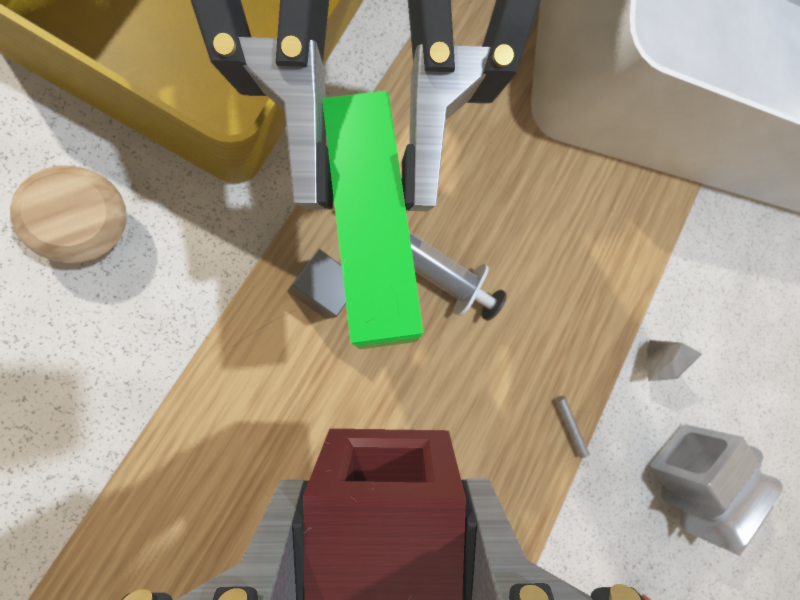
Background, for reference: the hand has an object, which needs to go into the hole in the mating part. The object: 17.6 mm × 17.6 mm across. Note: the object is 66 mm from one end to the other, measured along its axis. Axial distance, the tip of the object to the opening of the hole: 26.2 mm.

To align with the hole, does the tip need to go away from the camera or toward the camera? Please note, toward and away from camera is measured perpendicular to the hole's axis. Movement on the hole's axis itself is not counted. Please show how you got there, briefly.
Tip at (388, 343), hole at (387, 457)
Gap along the axis ≈ 26.2 mm
Pushed straight in, it lands at (386, 440)
Its miss has a component of 17.7 px away from the camera
Scale that way ≈ 1.8 px/mm
Offset = 17.7 / 1.8 = 9.8 mm
Answer: Toward

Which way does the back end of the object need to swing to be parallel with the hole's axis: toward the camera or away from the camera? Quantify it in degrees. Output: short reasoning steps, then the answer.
If it were straight, the object would be seen about 77° from end-on
It's seen about 94° from end-on
Its back end leans 94 - 77 = 17° away from the camera, so its tip points toward the camera
Answer: 17° toward

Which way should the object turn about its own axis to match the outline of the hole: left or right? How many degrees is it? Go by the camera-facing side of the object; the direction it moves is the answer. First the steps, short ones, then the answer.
Across its tip, its midline runs from (357, 347) to (418, 339)
Matched to the hole, that would run from (357, 348) to (418, 339)
So it's rolled about 2° right
Answer: 2° left

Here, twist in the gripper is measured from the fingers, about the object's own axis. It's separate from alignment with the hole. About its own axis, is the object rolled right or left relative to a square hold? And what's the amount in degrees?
3° left

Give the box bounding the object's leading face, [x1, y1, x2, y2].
[354, 337, 420, 349]

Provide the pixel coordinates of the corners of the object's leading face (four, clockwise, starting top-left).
(354, 346), (420, 337), (417, 341), (360, 349)

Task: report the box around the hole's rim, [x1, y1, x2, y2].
[344, 440, 427, 478]

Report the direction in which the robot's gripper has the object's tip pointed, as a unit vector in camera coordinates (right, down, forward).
[0.13, 0.98, -0.16]

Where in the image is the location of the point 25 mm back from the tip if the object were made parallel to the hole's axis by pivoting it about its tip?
(389, 246)
